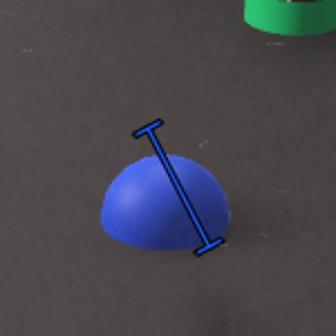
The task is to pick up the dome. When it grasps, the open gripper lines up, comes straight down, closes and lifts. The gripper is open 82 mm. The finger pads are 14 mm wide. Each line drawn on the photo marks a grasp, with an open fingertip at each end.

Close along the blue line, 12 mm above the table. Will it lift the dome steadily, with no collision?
No
